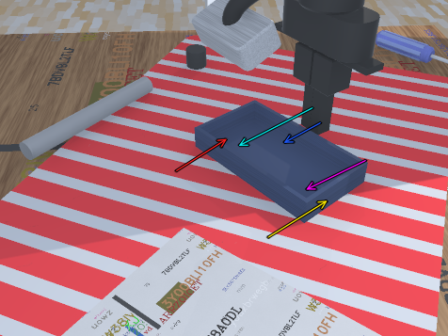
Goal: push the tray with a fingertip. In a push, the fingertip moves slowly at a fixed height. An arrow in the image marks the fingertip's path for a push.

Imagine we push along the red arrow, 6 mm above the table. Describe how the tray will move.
It slides, and turns clockwise by about 20° (seen from above).

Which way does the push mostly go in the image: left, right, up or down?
right
